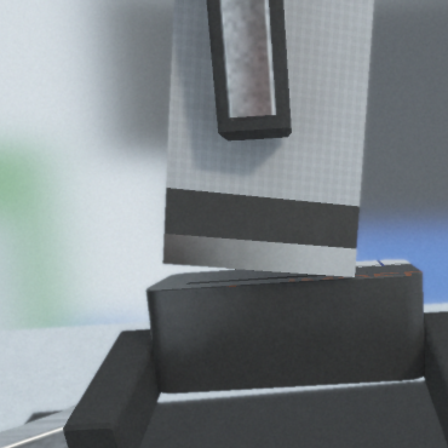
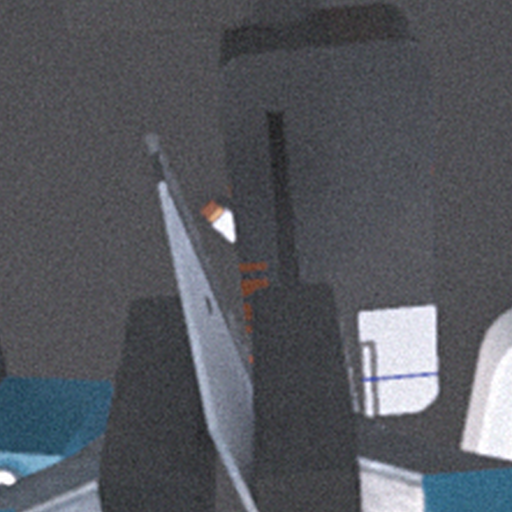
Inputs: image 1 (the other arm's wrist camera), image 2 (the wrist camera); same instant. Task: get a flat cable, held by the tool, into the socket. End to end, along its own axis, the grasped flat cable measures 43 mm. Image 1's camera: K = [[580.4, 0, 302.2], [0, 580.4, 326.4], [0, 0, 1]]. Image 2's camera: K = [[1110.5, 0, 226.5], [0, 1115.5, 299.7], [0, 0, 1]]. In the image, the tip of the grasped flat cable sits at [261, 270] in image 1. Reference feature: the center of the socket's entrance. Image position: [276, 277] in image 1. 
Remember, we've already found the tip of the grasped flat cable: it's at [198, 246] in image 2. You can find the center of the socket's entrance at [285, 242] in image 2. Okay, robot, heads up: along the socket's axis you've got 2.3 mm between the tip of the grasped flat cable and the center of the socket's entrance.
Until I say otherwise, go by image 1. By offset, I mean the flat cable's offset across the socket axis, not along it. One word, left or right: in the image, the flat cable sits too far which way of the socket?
left
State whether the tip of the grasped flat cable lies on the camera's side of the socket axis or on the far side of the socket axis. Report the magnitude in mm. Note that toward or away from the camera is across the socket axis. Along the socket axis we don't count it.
9 mm to the camera's side
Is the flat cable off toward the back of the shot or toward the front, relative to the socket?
Toward the front
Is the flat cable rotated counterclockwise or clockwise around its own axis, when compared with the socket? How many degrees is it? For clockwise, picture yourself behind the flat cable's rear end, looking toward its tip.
14° counterclockwise
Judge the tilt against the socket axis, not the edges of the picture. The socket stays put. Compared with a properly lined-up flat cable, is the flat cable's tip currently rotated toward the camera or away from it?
The tip is rotated 8° toward the camera.
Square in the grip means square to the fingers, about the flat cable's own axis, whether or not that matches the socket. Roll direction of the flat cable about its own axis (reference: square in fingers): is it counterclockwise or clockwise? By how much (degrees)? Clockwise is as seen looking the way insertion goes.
13° counterclockwise
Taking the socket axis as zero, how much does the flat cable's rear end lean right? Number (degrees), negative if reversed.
8
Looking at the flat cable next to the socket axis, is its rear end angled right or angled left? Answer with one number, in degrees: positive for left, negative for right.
-8
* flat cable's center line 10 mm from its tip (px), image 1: [265, 197]
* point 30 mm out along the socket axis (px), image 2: [300, 396]
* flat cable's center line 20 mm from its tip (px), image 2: [228, 363]
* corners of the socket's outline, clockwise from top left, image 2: [266, 114], [282, 113], [303, 357], [289, 358]
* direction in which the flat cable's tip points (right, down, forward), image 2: [-0.15, -0.54, 0.83]
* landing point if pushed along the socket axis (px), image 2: [199, 237]
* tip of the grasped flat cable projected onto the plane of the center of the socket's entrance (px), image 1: [263, 287]
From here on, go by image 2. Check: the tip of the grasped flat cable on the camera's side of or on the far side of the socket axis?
camera's side
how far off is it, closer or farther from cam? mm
closer, 1 mm
